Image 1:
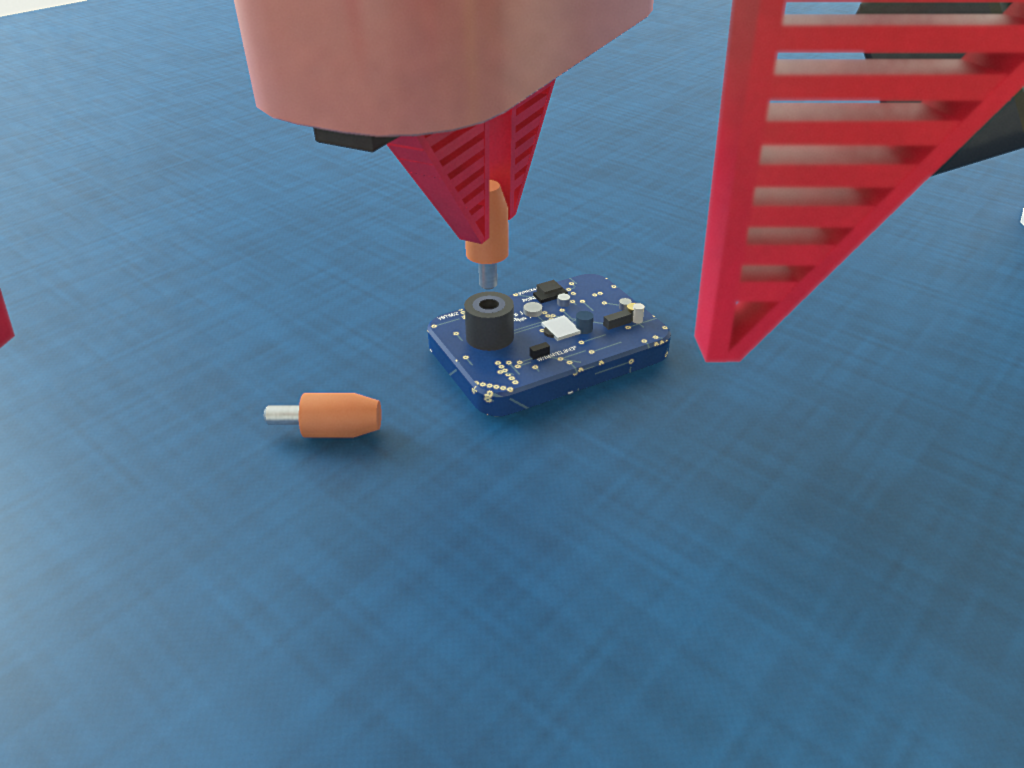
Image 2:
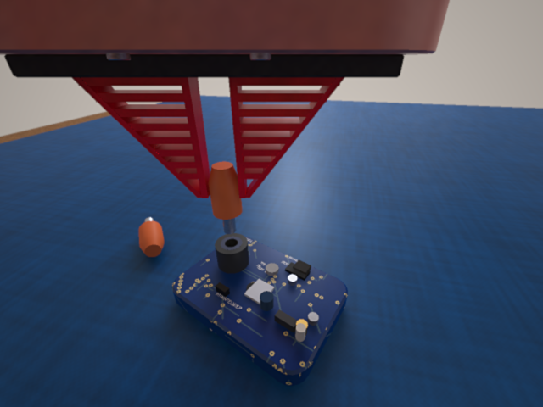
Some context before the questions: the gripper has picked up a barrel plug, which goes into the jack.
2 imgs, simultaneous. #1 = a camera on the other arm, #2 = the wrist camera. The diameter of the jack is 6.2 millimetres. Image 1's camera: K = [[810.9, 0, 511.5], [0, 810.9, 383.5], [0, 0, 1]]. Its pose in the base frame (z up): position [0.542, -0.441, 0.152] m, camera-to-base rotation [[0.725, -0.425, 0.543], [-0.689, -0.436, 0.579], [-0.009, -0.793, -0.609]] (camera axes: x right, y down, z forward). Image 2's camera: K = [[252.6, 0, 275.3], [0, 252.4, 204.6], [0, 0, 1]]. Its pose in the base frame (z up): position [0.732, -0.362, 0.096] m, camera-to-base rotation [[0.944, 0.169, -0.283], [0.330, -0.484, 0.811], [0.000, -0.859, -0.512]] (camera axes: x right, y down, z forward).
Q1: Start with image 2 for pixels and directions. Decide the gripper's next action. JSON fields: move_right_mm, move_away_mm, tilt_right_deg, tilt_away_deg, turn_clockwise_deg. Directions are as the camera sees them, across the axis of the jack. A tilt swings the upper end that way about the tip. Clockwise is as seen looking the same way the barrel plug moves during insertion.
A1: {"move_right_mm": -0.1, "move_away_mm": 0.0, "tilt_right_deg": 0, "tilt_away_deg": 0, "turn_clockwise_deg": 0}
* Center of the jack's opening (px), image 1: (488, 304)
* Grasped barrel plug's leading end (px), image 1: (488, 286)
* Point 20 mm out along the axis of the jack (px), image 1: (487, 245)
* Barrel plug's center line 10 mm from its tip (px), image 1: (487, 256)
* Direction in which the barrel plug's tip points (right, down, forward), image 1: [0.01, 0.79, 0.61]
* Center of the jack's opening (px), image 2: (231, 242)
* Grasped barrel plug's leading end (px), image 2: (230, 231)
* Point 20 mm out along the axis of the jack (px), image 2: (227, 206)
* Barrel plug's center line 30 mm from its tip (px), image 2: (222, 170)
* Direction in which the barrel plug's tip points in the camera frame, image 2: [0.00, 0.86, 0.51]
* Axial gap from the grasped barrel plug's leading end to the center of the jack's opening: 6.4 mm
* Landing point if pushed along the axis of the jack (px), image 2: (231, 242)
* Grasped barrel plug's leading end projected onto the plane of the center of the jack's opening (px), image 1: (488, 304)

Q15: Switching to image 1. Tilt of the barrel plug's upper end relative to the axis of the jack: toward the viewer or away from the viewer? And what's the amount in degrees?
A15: 0°
